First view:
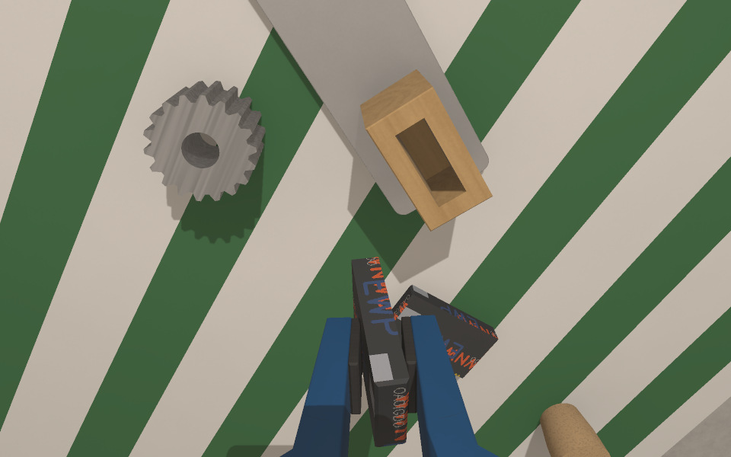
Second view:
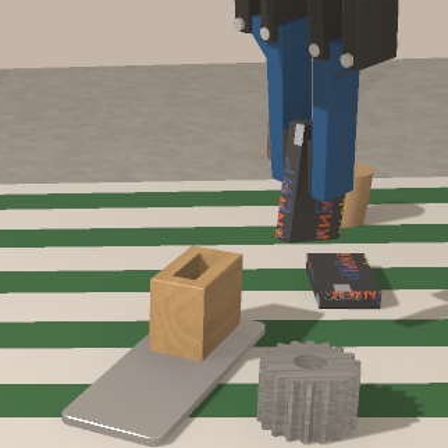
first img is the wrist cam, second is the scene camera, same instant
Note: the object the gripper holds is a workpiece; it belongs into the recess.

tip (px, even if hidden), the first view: [365, 288]
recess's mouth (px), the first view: [431, 164]
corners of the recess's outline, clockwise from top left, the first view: [395, 135], [424, 117], [466, 191], [438, 207]
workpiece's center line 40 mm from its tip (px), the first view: [388, 400]
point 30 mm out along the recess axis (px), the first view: [454, 206]
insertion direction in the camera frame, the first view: [-0.06, -0.45, 0.89]
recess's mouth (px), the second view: [197, 265]
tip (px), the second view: [307, 239]
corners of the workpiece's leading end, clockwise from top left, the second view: [278, 239], [324, 235], [336, 239], [289, 242]
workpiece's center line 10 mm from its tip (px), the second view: [310, 213]
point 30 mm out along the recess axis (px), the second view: [199, 191]
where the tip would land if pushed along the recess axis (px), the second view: [305, 263]
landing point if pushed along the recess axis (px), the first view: [363, 271]

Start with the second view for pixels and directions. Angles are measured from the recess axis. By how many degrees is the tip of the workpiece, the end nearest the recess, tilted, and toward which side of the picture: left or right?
4° to the left

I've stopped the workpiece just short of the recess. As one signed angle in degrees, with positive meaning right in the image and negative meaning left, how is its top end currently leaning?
4°

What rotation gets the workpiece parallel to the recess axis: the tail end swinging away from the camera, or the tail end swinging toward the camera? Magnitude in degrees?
toward, 9 degrees

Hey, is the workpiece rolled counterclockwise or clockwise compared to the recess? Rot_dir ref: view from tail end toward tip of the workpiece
clockwise

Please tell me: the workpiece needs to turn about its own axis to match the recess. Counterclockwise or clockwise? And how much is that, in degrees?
counterclockwise, 30 degrees
